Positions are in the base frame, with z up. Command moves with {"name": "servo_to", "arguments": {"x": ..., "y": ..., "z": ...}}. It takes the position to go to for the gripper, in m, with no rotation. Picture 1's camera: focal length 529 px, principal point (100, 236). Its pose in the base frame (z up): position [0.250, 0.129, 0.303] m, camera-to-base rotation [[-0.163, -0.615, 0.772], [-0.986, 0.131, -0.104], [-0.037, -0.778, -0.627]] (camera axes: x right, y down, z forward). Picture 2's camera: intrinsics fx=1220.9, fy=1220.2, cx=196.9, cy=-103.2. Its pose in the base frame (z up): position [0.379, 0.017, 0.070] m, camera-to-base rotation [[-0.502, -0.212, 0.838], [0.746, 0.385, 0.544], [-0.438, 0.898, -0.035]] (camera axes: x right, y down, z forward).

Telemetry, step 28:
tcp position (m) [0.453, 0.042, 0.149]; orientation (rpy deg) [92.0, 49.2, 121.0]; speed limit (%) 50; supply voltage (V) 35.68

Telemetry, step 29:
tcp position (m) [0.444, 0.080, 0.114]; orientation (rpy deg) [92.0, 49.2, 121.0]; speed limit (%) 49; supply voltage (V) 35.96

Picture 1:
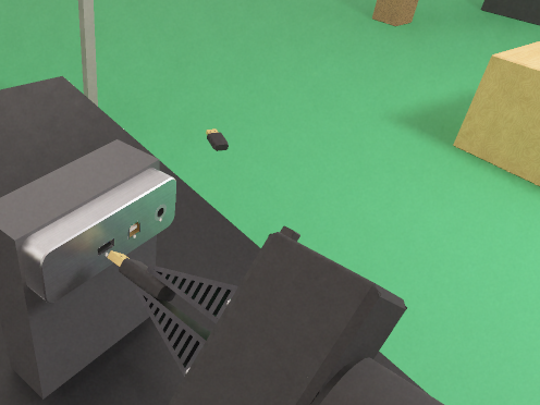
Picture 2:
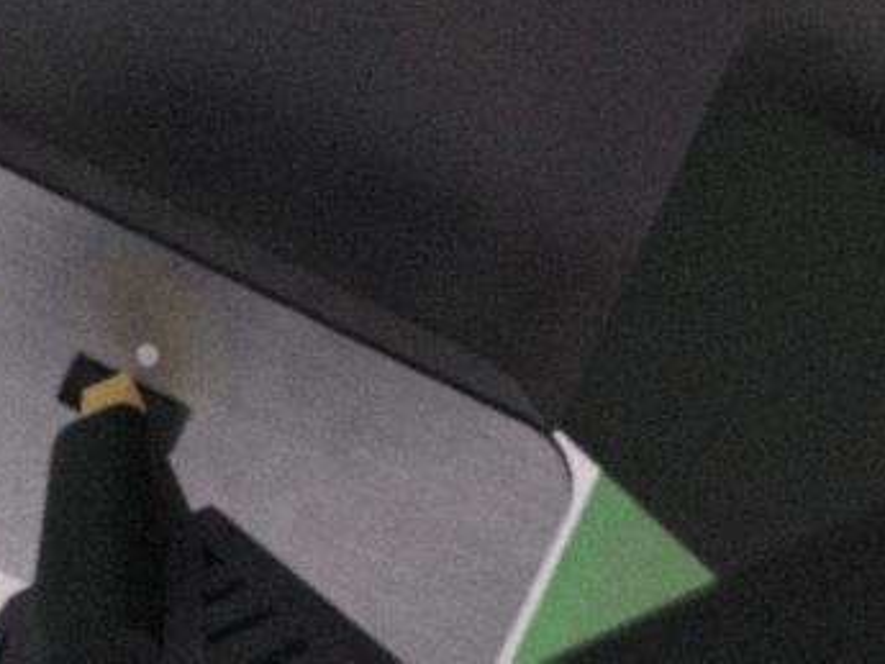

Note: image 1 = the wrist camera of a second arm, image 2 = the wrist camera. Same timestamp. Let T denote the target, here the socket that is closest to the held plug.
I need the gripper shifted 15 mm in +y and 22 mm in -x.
{"name": "servo_to", "arguments": {"x": 0.422, "y": 0.095, "z": 0.114}}
